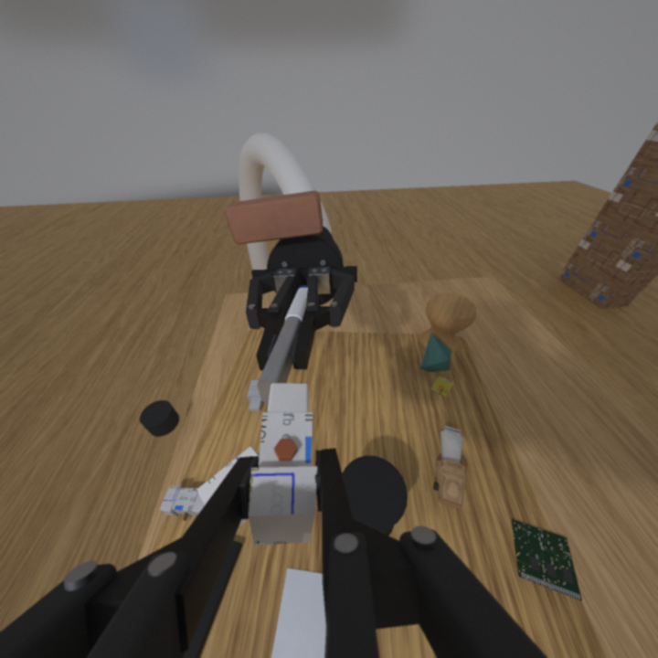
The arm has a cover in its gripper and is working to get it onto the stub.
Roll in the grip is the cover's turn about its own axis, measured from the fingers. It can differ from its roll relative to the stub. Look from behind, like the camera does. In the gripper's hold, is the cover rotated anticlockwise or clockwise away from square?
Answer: It's rotated clockwise by 8 degrees.
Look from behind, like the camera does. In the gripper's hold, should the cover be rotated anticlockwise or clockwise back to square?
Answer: It should be rotated anticlockwise by 8 degrees.
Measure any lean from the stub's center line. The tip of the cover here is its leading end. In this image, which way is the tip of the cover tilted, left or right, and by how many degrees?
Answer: Left, 10 degrees
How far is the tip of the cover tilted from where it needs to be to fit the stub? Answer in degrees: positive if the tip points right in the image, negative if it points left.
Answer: -10°
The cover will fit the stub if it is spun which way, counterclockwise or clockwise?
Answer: counterclockwise
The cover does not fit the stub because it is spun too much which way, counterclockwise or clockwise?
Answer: clockwise
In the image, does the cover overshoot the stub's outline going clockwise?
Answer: Yes.
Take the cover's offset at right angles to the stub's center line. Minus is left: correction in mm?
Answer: -9.7 mm
